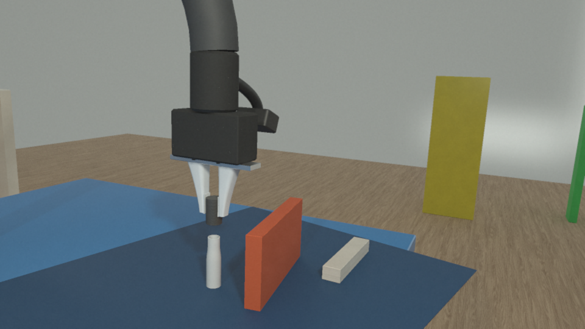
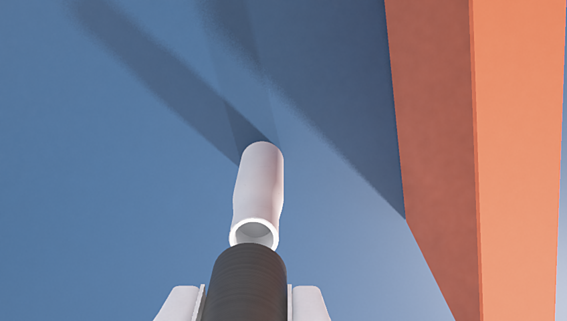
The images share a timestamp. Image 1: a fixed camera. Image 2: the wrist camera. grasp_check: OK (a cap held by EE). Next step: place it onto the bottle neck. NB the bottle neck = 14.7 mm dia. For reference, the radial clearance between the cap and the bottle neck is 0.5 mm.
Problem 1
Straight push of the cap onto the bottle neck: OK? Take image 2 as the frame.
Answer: Yes. It's lined up and straight, so slide it straight on.
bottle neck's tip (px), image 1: (213, 236)
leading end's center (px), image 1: (214, 223)
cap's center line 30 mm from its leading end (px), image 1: (214, 198)
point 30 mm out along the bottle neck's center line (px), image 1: (214, 212)
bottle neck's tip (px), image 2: (253, 239)
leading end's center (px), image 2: (249, 274)
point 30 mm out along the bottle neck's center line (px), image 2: (246, 305)
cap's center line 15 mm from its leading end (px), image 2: (245, 312)
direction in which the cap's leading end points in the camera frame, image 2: [0.00, -0.37, 0.93]
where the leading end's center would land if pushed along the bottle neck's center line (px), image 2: (253, 239)
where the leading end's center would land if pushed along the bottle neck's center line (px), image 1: (213, 236)

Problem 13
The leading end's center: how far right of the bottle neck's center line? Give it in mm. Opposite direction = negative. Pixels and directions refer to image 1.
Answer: 0.1
